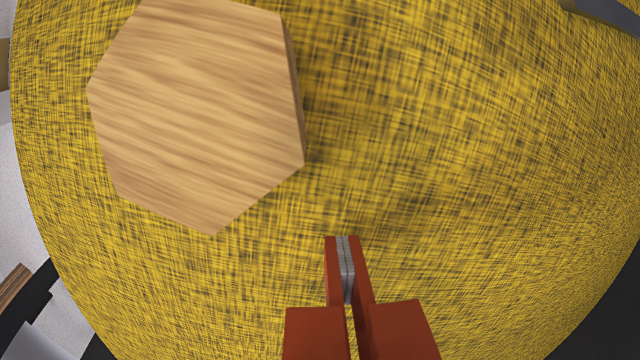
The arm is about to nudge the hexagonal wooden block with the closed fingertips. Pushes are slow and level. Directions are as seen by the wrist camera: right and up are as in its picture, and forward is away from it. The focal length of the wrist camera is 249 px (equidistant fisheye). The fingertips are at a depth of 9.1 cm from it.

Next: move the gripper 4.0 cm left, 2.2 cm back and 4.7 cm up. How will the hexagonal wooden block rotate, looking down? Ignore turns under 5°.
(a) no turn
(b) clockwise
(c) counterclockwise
a

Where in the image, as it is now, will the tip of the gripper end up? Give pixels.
(214, 114)
